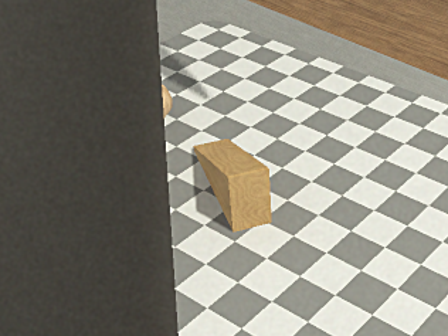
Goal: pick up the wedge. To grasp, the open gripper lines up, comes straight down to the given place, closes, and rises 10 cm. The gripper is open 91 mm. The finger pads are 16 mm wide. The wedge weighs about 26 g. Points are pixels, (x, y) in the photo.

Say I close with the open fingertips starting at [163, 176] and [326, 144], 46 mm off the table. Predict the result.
The fingers miss it, and close on air.
